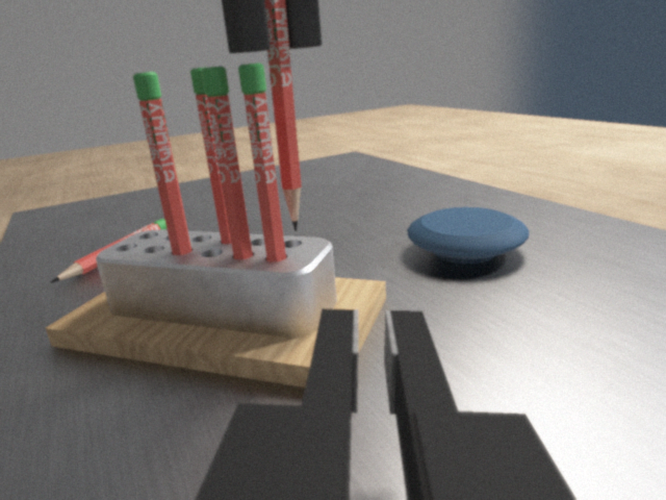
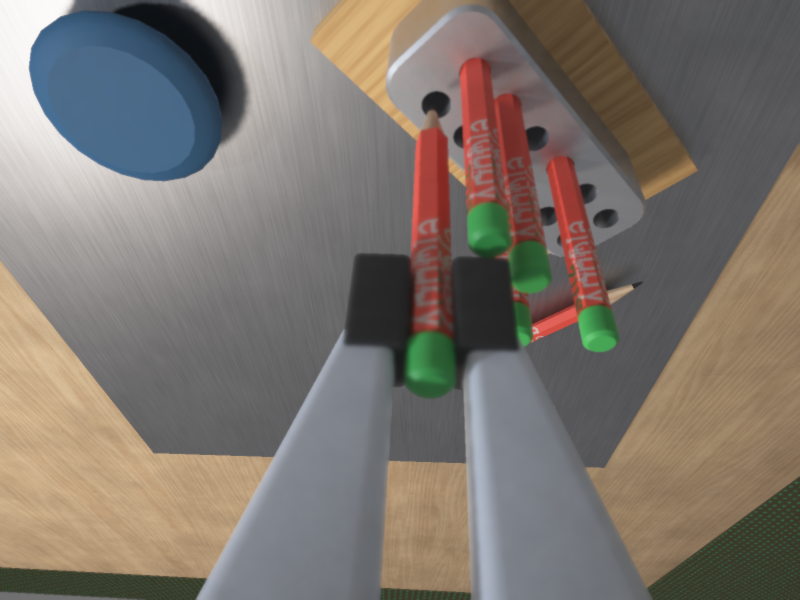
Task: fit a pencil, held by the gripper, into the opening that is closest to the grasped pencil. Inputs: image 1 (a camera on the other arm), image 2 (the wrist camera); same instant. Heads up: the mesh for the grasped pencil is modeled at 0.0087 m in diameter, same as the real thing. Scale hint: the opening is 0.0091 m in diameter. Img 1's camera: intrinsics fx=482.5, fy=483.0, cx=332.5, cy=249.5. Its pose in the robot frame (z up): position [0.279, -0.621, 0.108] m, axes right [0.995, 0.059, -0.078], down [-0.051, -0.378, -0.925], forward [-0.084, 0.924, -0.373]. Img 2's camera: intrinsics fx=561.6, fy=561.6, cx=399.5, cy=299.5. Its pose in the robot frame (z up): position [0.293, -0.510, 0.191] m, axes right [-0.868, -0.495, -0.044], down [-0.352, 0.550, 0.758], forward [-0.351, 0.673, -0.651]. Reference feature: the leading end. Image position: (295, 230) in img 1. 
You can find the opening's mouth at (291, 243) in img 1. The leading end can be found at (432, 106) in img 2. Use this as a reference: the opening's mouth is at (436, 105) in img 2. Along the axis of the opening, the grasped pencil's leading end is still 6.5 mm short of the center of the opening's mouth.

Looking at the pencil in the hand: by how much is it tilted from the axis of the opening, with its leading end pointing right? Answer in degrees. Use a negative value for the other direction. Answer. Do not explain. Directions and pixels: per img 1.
-1
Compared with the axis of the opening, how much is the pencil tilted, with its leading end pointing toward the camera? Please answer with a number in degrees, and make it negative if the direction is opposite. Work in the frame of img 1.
-2
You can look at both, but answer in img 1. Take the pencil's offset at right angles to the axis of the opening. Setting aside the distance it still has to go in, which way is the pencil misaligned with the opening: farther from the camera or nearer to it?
Nearer
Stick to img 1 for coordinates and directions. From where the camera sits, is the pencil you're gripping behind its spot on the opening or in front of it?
In front
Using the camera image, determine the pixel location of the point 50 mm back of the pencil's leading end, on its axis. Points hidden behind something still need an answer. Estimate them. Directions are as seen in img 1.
(283, 104)
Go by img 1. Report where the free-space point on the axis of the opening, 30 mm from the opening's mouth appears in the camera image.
(283, 173)
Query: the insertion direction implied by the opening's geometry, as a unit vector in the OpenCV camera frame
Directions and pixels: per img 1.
[0.08, 0.92, 0.37]
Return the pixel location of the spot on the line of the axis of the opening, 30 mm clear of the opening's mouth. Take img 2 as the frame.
(436, 165)
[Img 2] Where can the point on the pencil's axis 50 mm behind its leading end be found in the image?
(431, 214)
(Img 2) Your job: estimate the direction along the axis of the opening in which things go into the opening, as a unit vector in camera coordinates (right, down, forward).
[0.04, -0.76, 0.65]
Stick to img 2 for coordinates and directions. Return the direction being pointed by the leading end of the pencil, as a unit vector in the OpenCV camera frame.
[0.04, -0.73, 0.68]
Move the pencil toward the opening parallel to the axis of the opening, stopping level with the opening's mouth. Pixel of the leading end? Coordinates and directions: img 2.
(432, 94)
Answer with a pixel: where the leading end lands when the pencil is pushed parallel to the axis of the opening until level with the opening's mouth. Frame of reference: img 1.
(297, 245)
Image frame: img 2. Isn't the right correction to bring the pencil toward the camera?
No
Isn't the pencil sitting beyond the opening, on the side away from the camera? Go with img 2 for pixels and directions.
No
